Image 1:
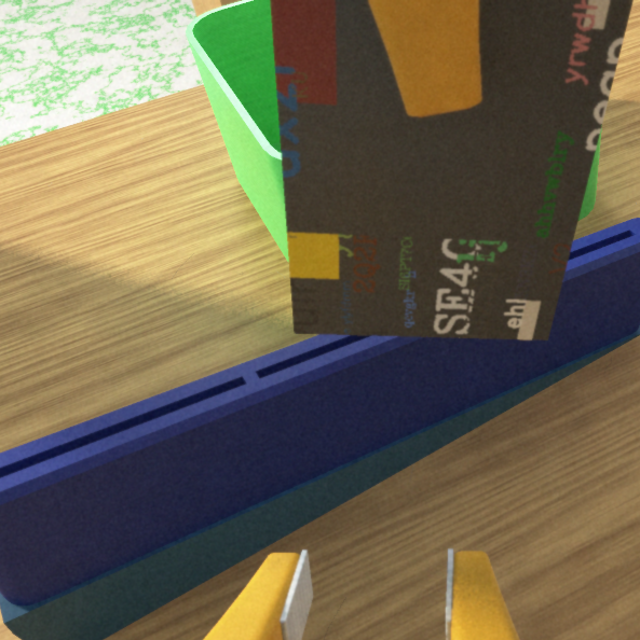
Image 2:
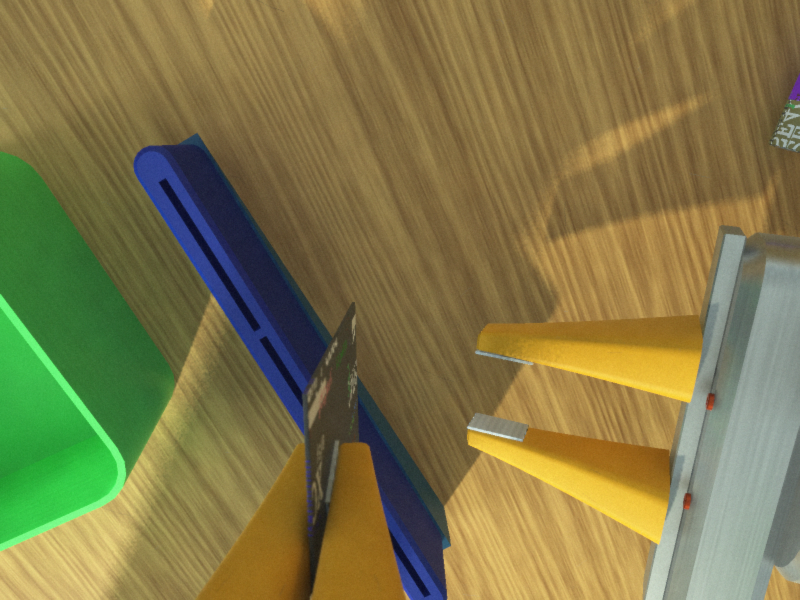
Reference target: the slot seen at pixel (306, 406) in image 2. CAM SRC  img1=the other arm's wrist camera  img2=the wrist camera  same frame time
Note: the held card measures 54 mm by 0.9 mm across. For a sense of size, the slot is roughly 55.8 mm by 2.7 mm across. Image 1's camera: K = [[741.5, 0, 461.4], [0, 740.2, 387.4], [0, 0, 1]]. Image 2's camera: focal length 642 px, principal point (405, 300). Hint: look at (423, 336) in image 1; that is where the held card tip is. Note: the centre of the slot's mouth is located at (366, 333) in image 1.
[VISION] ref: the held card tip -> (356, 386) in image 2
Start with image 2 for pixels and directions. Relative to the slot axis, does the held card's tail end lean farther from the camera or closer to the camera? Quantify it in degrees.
closer, 3°
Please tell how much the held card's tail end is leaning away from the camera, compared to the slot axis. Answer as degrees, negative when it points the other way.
-3
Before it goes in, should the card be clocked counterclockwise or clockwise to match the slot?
counterclockwise
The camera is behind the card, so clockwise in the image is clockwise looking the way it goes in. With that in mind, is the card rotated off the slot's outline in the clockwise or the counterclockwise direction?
It's rotated off in the clockwise direction.
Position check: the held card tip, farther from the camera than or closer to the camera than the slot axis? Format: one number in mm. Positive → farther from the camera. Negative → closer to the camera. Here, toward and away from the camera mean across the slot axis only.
-17.9
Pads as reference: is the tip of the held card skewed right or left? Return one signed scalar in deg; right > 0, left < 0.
+1
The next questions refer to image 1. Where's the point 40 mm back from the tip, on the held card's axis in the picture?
(439, 164)
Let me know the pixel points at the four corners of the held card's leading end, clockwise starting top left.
(301, 331), (541, 338), (541, 340), (300, 334)
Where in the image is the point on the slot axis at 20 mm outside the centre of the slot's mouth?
(361, 267)
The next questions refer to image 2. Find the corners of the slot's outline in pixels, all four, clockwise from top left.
(259, 339), (266, 335), (350, 468), (344, 472)
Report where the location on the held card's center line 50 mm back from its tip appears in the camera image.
(336, 453)
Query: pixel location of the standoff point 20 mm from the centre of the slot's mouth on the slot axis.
(297, 432)
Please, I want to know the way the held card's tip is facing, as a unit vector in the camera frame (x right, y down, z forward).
[0.02, -0.18, 0.98]
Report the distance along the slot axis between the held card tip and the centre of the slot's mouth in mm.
15.8 mm
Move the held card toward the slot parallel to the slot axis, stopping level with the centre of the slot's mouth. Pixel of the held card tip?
(359, 368)
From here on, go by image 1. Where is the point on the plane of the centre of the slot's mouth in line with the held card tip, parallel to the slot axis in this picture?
(423, 387)
